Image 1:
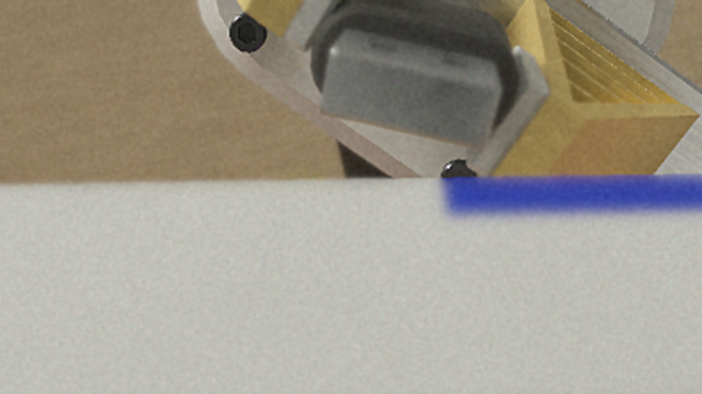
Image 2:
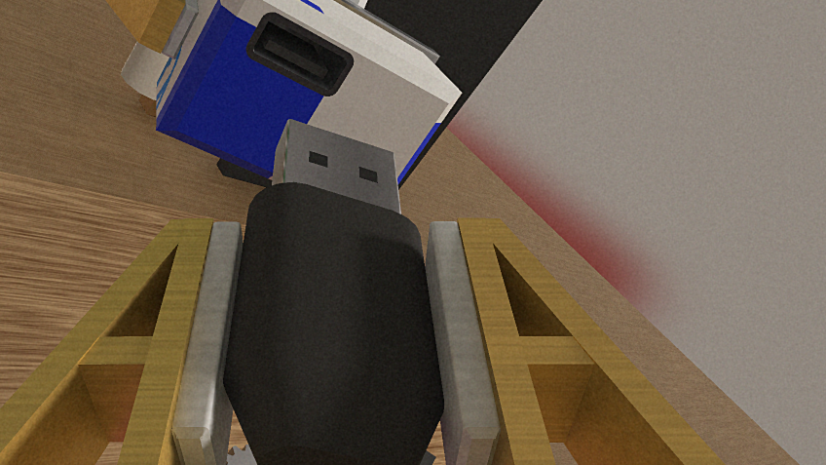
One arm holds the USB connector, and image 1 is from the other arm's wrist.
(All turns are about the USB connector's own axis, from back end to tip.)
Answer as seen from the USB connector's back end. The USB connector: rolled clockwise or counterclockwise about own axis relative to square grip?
clockwise

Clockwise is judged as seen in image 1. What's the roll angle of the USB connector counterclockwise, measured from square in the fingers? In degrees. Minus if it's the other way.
21.4

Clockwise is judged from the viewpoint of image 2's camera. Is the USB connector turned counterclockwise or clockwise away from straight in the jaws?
clockwise

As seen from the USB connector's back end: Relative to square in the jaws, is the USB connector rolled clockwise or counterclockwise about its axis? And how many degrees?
clockwise, 21.4°
